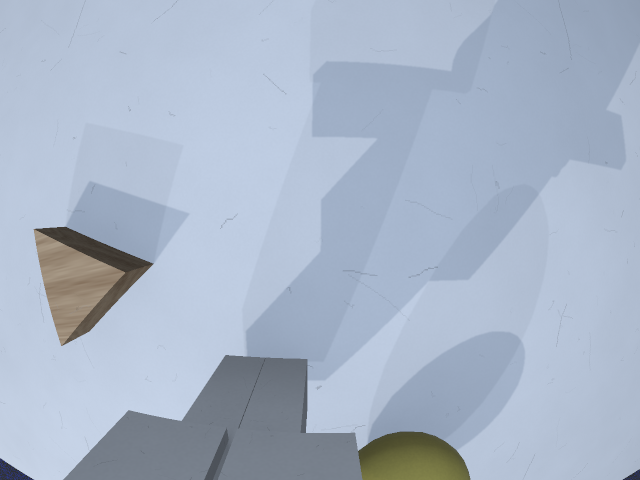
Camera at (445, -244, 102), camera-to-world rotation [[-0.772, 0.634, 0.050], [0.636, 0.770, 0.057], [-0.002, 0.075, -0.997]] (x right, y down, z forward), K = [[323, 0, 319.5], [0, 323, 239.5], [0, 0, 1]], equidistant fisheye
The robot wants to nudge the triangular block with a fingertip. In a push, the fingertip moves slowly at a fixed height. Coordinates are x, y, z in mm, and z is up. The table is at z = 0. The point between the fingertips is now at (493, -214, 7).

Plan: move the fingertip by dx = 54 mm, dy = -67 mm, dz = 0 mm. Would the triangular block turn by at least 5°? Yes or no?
Yes
